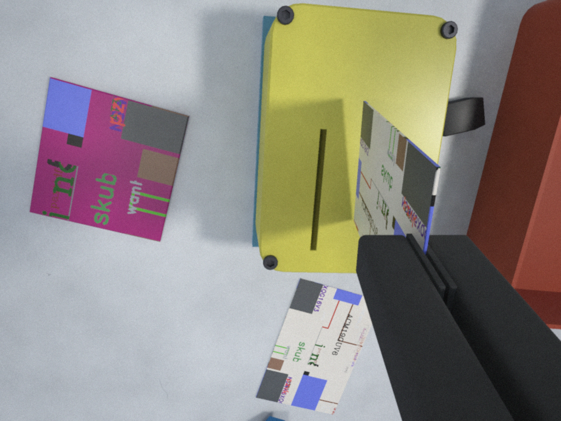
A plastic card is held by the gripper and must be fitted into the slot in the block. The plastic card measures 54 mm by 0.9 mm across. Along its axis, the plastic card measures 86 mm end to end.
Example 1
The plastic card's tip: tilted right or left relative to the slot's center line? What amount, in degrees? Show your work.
Tip at (359, 164)
50 mm back along its center line: (386, 212)
If it were straight, that would be at (404, 187)
The difference has a component of 15.3 px left
At about 3.02 px/mm, that's 15.3 / 3.02 = 5.1 mm
Its back end leans asin(5.1 / 50) = 6° that way, so its tip points right
Answer: 6 degrees right

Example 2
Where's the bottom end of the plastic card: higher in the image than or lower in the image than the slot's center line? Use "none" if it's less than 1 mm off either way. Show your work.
Tip at (359, 164), slot at (318, 192)
Gap along the axis ≈ 5.8 mm
Pushed straight in, it lands at (355, 162)
Its miss has a component of 29.2 px up in the image
Scale that way ≈ 2.2 px/mm
Offset = 29.2 / 2.2 = 13.3 mm
Answer: higher

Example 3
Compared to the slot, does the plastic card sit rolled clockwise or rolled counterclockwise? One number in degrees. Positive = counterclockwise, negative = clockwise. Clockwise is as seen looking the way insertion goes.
4

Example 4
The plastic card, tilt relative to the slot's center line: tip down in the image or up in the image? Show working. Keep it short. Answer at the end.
Tip at (359, 164)
50 mm back along its center line: (386, 212)
If it were straight, that would be at (404, 187)
The difference has a component of 24.8 px down in the image
At about 3.05 px/mm, that's 24.8 / 3.05 = 8.1 mm
Its back end leans asin(8.1 / 50) = 9° that way, so its tip points up in the image
Answer: up

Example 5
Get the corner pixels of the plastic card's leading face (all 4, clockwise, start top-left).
(363, 104), (365, 104), (355, 217), (353, 217)

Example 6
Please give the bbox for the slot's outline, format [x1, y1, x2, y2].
[310, 129, 326, 250]

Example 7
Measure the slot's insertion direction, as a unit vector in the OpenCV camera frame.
[-0.10, -0.25, 0.96]

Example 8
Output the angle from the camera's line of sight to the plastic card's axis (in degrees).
21
